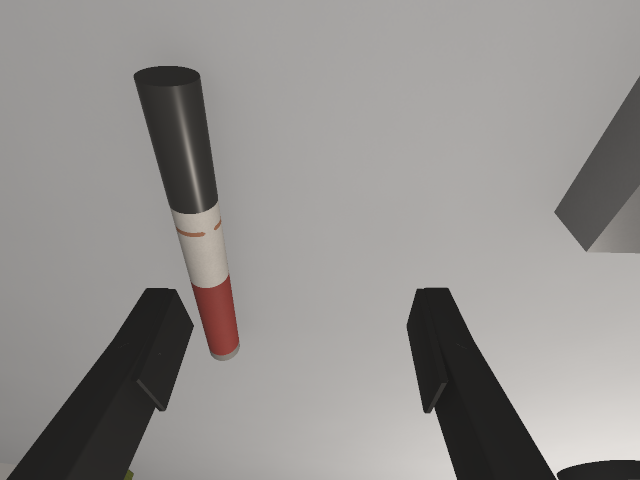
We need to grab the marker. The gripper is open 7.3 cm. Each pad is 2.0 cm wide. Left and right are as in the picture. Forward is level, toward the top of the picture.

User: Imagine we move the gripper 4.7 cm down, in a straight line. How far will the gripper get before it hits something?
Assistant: About 2.1 cm
